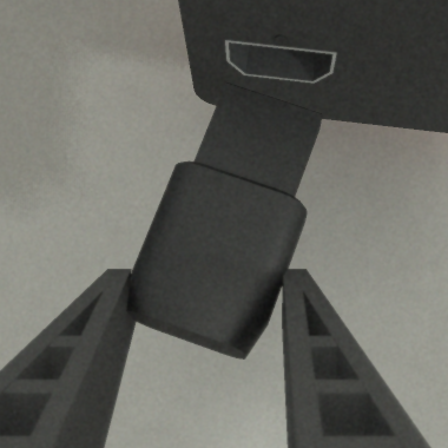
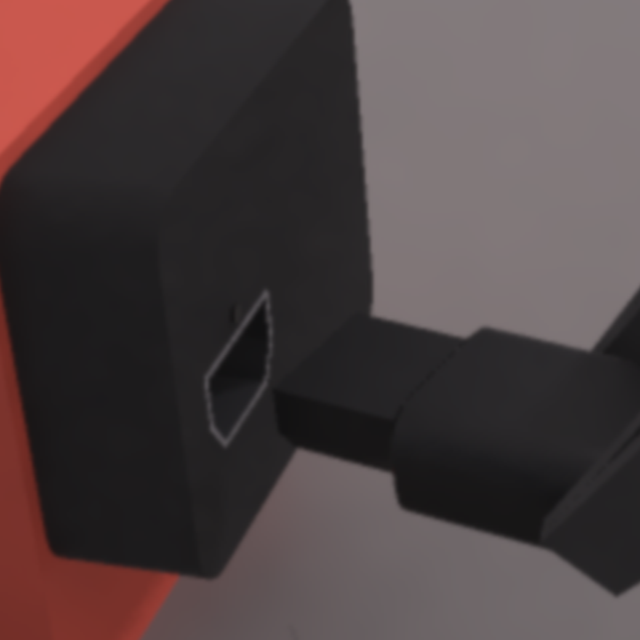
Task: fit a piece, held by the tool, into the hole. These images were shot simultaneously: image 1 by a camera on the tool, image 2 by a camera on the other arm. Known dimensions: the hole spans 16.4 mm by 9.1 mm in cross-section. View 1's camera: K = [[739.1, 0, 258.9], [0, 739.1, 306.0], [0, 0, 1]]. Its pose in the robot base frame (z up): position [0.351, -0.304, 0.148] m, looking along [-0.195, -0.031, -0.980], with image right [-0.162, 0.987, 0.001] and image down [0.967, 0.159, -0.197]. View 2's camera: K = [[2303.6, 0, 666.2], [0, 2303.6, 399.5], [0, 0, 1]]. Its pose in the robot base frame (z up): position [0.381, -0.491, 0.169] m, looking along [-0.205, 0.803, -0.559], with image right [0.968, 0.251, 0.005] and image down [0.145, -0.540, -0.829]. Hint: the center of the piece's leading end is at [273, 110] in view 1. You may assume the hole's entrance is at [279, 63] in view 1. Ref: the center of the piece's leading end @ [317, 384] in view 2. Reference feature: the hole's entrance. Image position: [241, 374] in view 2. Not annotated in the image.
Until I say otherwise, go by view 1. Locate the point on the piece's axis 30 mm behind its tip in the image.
[207, 282]

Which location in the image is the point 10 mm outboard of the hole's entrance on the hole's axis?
[272, 120]

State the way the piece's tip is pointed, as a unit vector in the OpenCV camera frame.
[0.34, -0.92, 0.21]

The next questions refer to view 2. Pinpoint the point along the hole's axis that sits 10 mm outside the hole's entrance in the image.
[334, 385]

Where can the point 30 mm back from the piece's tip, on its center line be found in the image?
[581, 451]

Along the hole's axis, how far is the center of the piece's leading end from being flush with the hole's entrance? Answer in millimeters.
8.2 mm

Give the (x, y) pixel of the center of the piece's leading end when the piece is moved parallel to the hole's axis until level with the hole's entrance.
[241, 374]

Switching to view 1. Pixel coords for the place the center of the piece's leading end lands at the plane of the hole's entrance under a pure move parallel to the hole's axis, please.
[279, 63]

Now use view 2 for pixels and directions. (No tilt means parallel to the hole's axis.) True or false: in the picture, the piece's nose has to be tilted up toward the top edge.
False

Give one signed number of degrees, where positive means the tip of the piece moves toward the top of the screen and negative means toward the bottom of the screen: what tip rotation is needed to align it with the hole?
-6

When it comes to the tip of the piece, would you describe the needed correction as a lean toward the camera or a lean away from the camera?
Toward

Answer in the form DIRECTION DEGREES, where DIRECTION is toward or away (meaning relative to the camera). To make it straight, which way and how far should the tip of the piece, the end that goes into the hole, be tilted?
toward 11

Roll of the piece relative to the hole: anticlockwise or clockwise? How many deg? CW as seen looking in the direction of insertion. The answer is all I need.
0°
